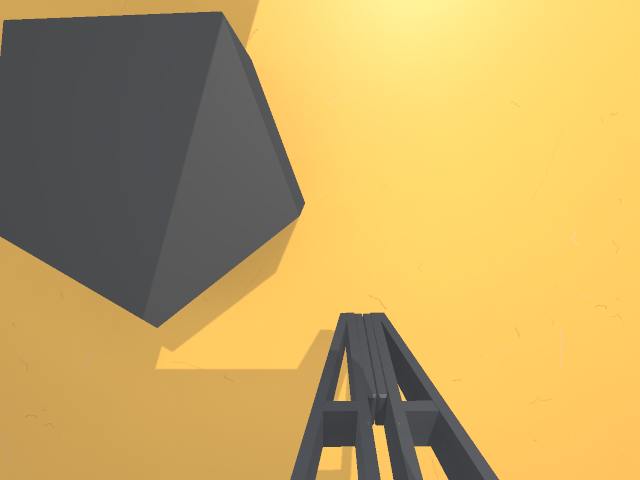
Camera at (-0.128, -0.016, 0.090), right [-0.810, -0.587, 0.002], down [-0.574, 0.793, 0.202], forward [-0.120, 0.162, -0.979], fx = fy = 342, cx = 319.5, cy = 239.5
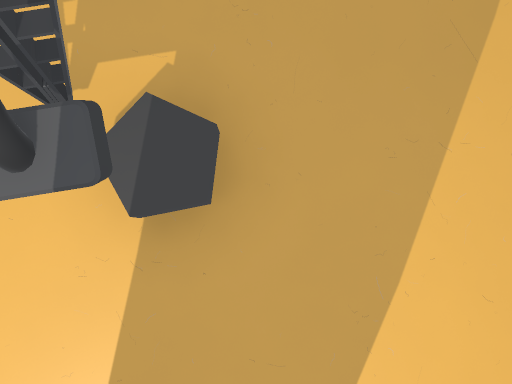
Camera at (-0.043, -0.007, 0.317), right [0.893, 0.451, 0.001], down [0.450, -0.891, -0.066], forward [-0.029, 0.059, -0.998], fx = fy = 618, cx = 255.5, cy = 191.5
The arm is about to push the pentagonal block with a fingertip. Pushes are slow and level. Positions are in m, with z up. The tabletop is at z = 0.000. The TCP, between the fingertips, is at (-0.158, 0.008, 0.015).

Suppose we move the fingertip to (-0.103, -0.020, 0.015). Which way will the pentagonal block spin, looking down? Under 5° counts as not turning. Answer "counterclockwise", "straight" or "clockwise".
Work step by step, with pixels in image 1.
The push goes from (361, 326) to (230, 77).
In image 1, it goes mostly up.
The center of mass is at (165, 169).
The push's line passes right of the center of mass.
Pushing up, right of the center of mass, turns it counterclockwise.
Answer: counterclockwise

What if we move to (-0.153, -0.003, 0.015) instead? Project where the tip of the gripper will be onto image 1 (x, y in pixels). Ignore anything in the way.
(372, 277)

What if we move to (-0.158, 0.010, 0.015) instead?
(355, 333)
